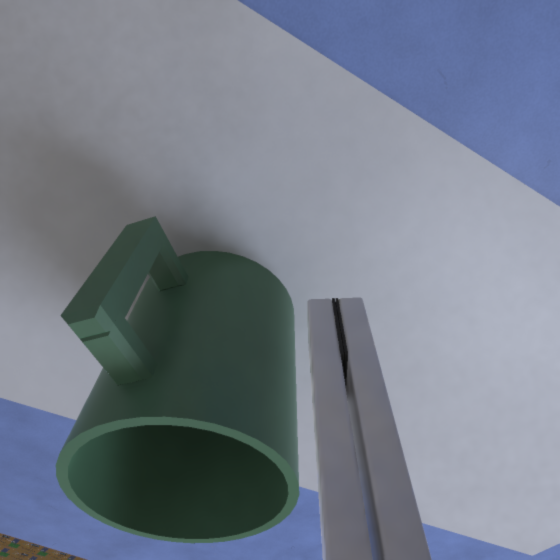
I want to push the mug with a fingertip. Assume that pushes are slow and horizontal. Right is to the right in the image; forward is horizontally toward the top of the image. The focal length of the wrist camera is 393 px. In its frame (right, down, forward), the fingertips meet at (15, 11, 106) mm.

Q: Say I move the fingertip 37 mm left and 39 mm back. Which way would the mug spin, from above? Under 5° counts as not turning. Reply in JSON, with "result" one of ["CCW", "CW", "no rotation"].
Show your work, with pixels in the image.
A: The push goes from (334, 319) to (211, 409).
In the image, it goes mostly left.
The center of mass is at (199, 363). Projected to the push's height, it's at (183, 431).
The push's line passes through the center of mass.
Pushing left, through the center of mass, slides it with almost no turn.
Answer: {"result": "no rotation"}
